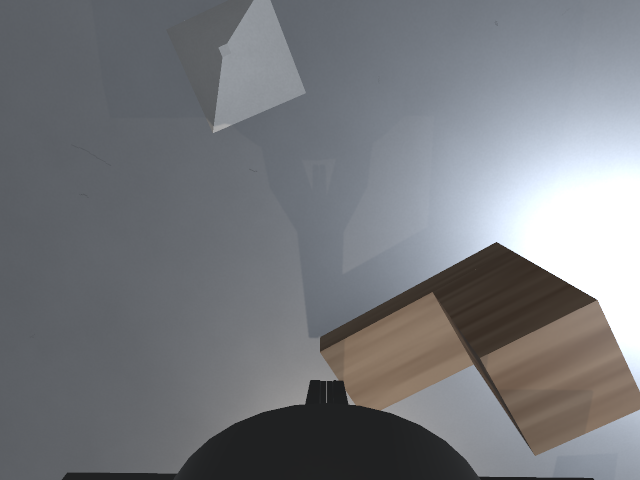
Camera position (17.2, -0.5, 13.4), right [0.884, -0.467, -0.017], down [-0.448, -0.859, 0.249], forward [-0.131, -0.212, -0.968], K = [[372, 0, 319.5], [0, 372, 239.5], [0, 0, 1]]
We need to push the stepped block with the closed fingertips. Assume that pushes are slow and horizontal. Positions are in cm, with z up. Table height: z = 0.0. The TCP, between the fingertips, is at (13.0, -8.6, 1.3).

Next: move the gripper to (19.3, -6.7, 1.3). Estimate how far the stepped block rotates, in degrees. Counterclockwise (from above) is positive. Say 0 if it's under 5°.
-31

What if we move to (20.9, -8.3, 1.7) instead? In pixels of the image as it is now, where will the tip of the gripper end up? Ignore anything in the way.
(530, 305)
